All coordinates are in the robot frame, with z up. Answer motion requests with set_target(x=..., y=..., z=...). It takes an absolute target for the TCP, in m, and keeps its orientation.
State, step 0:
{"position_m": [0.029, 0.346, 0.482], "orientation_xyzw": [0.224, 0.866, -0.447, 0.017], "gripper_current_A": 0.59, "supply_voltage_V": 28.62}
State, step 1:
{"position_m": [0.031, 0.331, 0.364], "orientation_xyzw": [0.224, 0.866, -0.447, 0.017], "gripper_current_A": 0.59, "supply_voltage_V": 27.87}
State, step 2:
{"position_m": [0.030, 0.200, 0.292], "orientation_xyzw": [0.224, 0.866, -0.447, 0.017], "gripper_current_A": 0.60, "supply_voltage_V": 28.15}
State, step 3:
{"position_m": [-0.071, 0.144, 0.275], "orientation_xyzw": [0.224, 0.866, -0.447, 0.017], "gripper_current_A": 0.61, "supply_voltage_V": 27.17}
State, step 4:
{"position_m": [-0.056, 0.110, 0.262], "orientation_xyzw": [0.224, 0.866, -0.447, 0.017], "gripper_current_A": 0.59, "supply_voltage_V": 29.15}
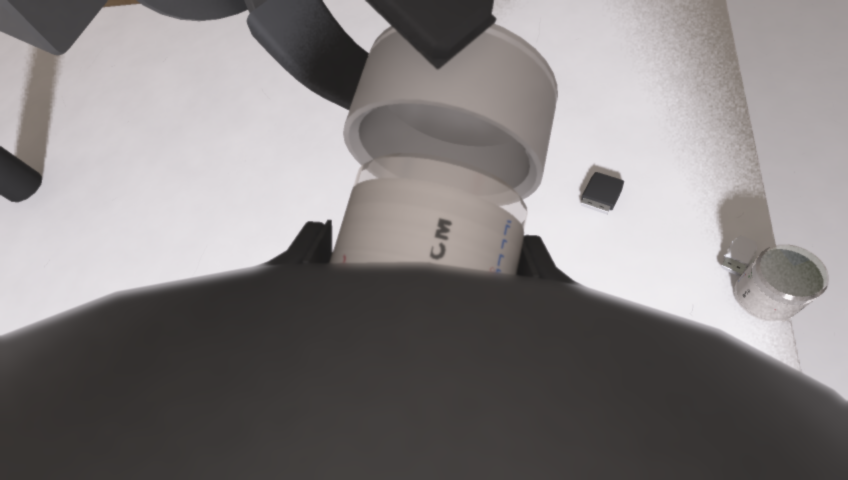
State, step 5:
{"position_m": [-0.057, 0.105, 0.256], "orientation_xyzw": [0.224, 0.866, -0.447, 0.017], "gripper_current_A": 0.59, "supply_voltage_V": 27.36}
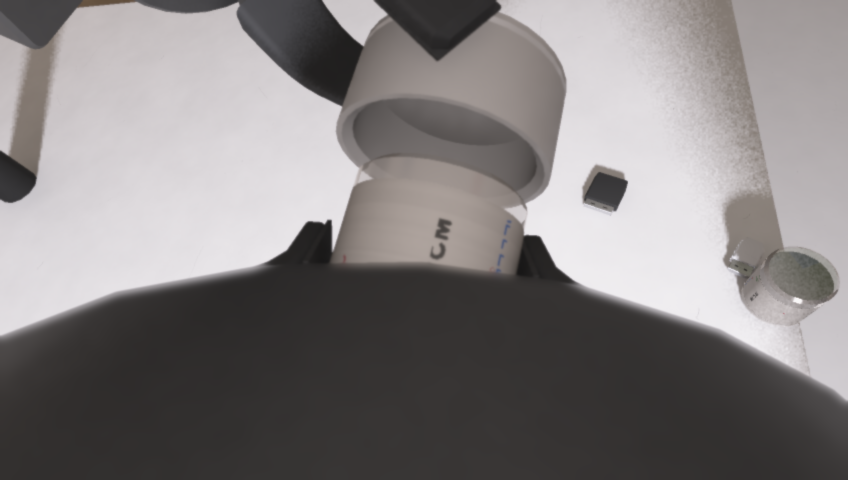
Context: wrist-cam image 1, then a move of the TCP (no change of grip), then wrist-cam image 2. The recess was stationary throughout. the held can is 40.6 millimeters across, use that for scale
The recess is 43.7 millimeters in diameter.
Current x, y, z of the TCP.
[-0.057, 0.105, 0.256]
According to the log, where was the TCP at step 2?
[0.030, 0.200, 0.292]
